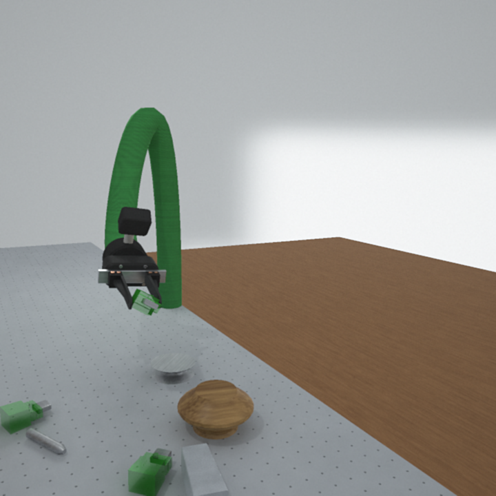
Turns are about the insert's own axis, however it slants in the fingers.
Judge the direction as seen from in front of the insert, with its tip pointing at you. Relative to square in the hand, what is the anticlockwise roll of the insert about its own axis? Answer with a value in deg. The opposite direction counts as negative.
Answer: -29
